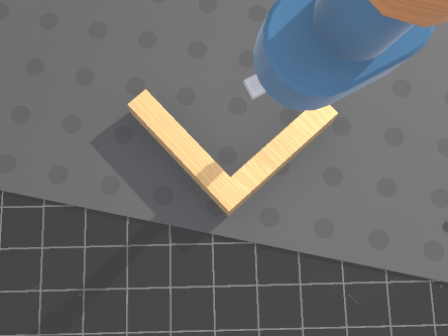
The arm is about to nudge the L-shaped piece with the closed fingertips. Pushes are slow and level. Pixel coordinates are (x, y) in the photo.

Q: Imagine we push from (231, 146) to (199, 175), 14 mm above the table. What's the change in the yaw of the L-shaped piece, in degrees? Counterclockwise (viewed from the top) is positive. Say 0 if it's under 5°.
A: 0
